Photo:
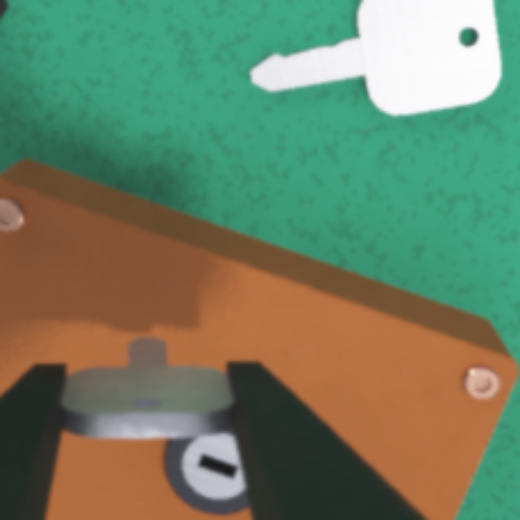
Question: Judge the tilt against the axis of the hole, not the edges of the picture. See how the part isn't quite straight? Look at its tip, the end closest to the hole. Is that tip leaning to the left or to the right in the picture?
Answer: Left
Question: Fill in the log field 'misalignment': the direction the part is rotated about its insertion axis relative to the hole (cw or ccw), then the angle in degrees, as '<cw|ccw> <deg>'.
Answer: ccw 19
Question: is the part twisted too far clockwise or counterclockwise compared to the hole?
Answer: counterclockwise
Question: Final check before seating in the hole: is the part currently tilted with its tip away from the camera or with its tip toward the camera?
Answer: It is tilted with its tip 5° away from the camera.
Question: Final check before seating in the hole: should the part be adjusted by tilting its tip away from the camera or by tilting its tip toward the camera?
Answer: It should be adjusted by tilting its tip 5° toward the camera.
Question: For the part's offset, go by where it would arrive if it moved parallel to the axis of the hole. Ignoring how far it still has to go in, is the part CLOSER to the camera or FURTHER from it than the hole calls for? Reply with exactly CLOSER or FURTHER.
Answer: CLOSER
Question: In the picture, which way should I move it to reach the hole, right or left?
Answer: right
